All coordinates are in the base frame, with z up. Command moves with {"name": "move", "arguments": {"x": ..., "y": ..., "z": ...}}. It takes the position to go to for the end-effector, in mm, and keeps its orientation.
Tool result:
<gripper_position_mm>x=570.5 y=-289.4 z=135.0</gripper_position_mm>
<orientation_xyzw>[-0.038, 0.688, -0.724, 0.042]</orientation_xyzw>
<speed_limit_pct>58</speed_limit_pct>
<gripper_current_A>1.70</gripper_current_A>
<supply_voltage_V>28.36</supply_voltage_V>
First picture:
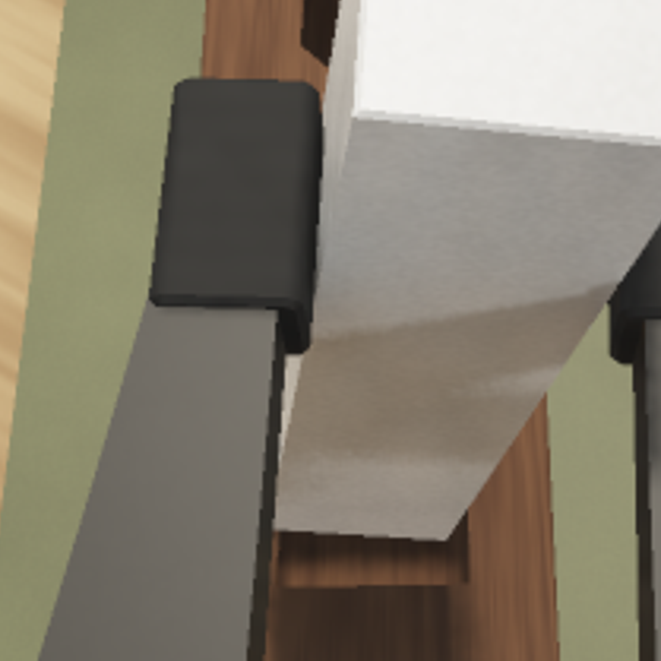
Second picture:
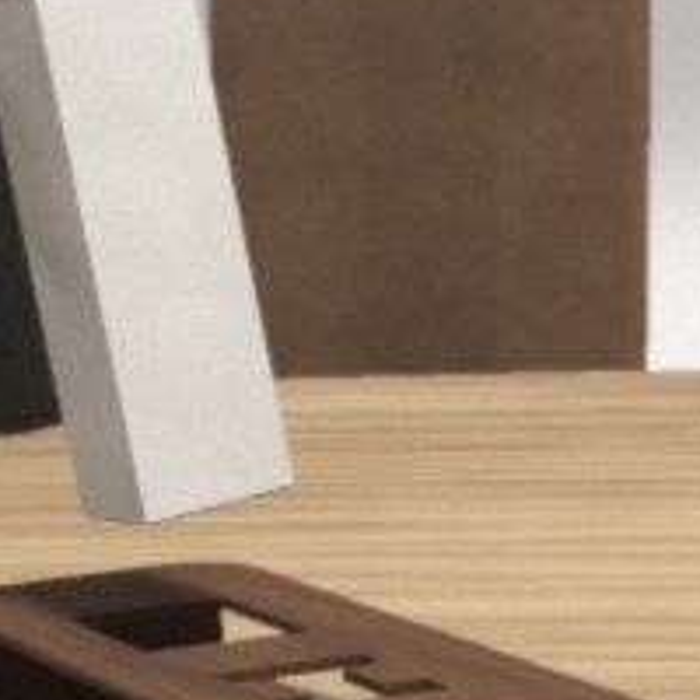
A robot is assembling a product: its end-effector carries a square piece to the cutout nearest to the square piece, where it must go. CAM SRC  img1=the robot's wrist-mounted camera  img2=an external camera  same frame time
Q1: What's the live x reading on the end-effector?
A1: 570.5
